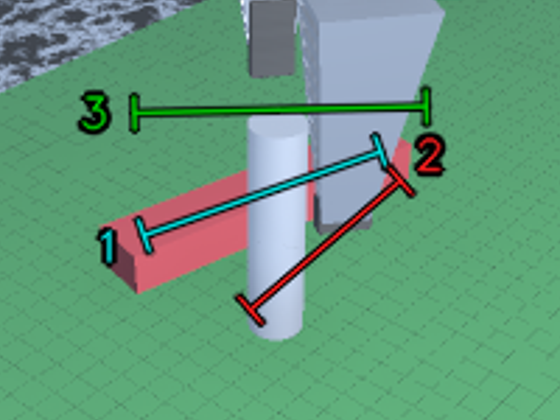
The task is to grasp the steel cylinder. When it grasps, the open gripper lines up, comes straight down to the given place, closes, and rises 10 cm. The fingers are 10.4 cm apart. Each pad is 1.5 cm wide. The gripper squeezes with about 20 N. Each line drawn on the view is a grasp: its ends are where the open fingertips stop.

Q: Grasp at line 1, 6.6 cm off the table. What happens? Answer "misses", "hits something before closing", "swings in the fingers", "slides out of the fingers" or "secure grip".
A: secure grip
